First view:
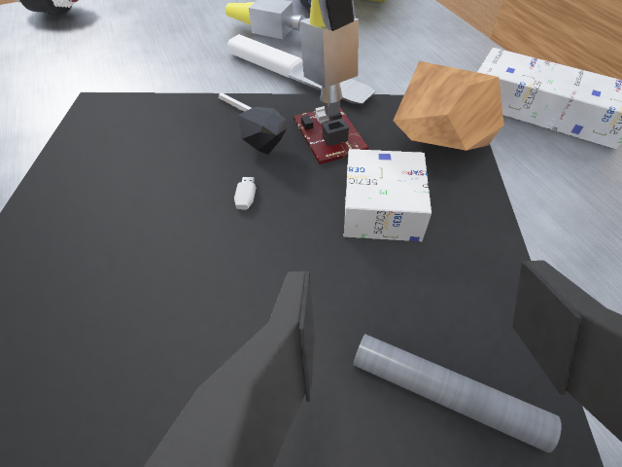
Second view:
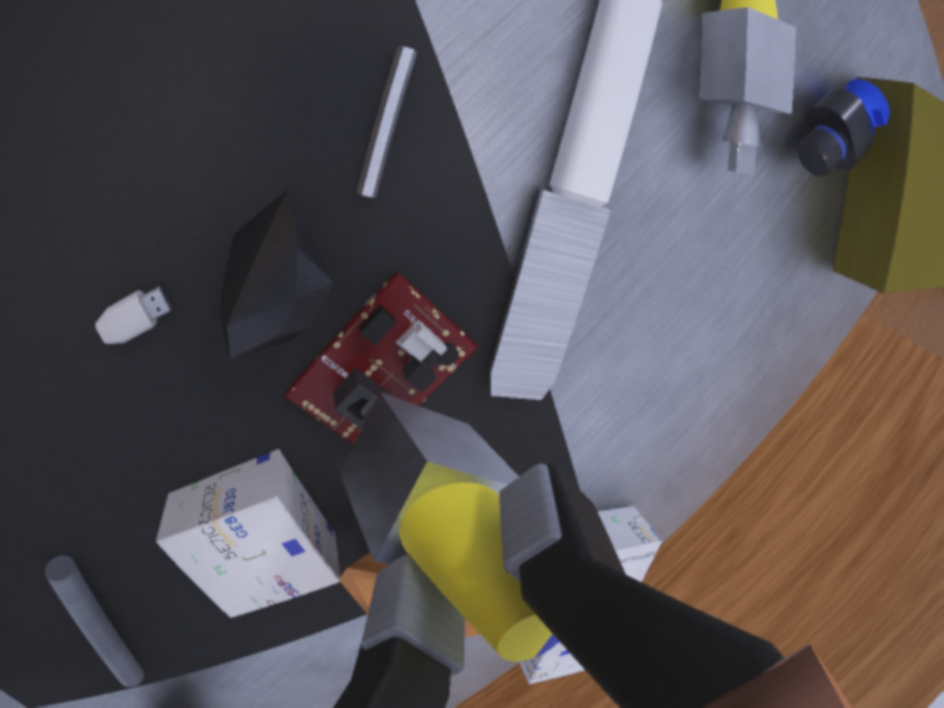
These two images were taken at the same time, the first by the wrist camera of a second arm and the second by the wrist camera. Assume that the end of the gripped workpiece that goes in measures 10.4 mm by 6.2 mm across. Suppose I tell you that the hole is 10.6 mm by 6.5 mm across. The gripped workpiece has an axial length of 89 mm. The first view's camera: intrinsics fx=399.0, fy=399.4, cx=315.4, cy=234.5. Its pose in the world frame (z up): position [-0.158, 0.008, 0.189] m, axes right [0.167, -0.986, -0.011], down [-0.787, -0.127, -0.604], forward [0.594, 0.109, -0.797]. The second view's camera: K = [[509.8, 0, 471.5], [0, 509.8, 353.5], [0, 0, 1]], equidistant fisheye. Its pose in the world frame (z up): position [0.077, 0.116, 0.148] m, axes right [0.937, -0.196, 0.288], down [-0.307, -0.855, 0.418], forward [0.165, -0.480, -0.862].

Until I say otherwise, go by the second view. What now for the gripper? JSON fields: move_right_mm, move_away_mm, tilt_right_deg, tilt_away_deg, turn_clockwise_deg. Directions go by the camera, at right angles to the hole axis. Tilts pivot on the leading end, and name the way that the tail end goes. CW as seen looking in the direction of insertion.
{"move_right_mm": -4.4, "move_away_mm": 3.8, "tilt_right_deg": -8, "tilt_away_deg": 5, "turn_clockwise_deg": 15}
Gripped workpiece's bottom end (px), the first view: (331, 113)
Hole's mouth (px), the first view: (335, 125)
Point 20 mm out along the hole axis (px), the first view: (336, 99)
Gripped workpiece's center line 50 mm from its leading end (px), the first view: (329, 34)
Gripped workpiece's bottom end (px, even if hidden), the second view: (380, 408)
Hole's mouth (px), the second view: (365, 411)
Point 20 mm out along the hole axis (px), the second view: (374, 449)
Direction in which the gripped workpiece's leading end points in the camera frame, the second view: [-0.41, -0.31, 0.86]
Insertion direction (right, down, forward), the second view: [-0.29, -0.42, 0.86]
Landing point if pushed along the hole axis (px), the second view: (377, 398)
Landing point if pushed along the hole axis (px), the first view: (331, 120)
